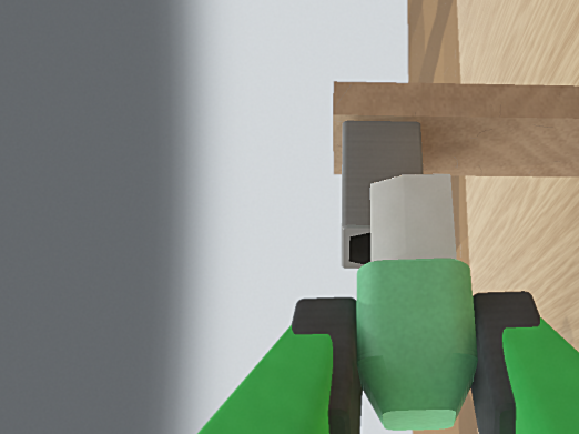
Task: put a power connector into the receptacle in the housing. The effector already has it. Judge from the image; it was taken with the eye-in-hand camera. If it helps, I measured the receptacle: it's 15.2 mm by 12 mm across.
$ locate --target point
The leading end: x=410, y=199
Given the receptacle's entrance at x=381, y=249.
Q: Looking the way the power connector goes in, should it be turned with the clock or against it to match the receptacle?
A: With it
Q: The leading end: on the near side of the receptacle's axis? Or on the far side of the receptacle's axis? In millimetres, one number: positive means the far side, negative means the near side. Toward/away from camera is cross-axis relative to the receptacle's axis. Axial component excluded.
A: -26.7
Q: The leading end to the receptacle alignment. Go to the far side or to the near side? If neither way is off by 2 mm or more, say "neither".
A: far side
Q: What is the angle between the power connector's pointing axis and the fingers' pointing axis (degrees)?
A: 40 deg
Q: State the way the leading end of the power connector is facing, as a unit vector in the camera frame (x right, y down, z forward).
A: [-0.03, -0.86, 0.51]
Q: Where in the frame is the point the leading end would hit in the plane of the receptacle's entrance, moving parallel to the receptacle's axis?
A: x=409, y=175
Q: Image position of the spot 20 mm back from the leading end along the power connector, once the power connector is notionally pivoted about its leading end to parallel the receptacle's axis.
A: x=415, y=324
